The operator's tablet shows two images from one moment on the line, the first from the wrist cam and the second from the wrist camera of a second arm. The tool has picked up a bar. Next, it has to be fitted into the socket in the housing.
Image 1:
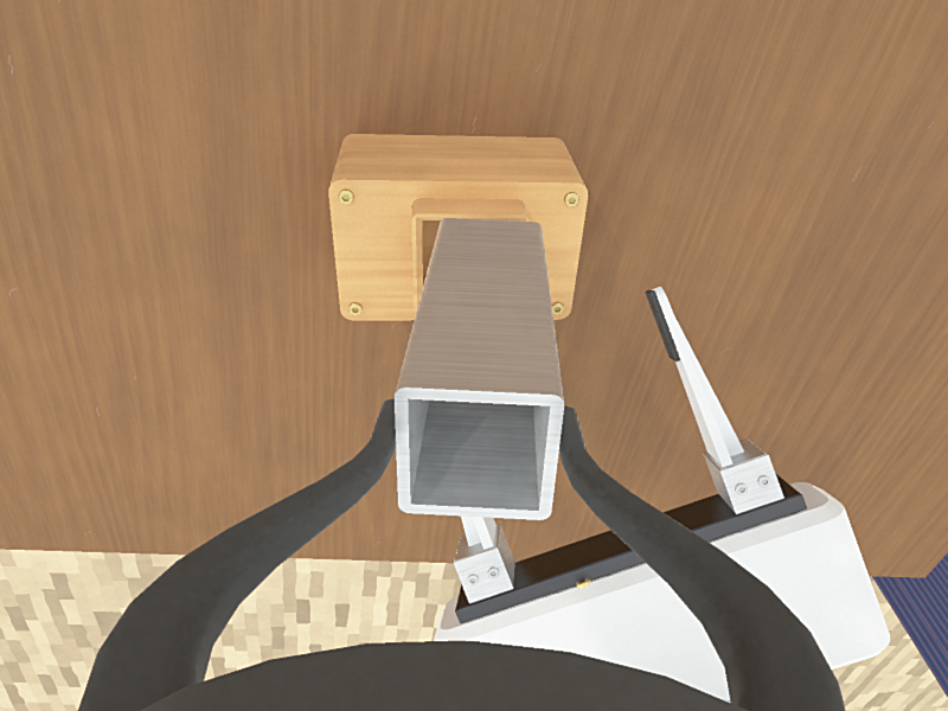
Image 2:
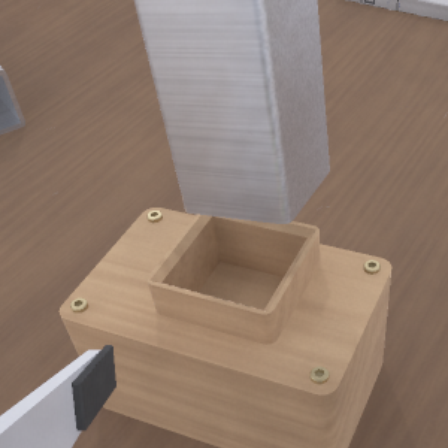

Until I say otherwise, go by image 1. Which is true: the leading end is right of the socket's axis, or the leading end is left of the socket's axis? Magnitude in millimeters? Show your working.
Leading end at [489, 267], socket at [469, 266]
Gap along the axis ≈ 16.3 mm
Pushed straight in, it lands at [485, 242]
Its miss has a component of 18.7 px right
Scale that way ≈ 3.07 px/mm
Offset = 18.7 / 3.07 = 6.1 mm
Answer: Right, 6.1 mm

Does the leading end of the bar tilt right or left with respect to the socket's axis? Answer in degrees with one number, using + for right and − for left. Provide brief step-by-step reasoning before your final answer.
Leading end at [489, 267]
50 mm back along its center line: [483, 353]
If it were straight, that would be at [505, 371]
The difference has a component of 19.5 px left
At about 4.2 px/mm, that's 19.5 / 4.2 = 4.6 mm
Its back end leans asin(4.6 / 50) = 5° that way, so its leading end points right
Answer: 5

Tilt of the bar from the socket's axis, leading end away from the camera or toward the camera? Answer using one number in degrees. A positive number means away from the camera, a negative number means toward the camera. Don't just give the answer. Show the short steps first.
Leading end at [489, 267]
50 mm back along its center line: [483, 353]
If it were straight, that would be at [505, 371]
The difference has a component of 19.5 px toward the camera
At about 3.29 px/mm, that's 19.5 / 3.29 = 5.9 mm
Its back end leans asin(5.9 / 50) = 7° that way, so its leading end points away from the camera
Answer: 7

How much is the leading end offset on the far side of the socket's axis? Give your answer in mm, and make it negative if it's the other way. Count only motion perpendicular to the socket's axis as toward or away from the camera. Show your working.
Image 1: leading end at [489, 267], socket at [469, 266]
Image 2: leading end at [259, 189], socket at [235, 254]
Let g be the gap along the axis, d the offset away from image 1's camera, and s the offset to the right in image 1
s ≈ 6.1 mm
In image 1 it looks 1.0 mm out along the axis: 0.5 g + 0.87 d - 0.02 s = 1.0
In image 2 it looks 15.7 mm out along the axis: 0.76 g - 0.6 d - 0.24 s = 15.7
Solving: g = 16.2 mm, d = -8.0 mm
Answer: -8.0

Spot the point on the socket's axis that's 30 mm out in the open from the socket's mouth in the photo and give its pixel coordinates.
[475, 317]

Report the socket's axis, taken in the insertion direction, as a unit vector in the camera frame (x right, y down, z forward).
[-0.07, -0.59, 0.81]

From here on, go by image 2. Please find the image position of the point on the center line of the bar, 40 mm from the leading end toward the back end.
[233, 25]

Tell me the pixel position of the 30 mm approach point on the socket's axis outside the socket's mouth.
[221, 158]

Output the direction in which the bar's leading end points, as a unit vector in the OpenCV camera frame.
[0.12, 0.74, 0.66]

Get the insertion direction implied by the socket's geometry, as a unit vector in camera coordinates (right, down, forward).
[0.06, 0.64, 0.76]

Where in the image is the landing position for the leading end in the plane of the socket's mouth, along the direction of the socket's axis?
[264, 238]

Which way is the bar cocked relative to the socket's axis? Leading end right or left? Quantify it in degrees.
Right, 3°

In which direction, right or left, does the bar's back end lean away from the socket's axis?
Left
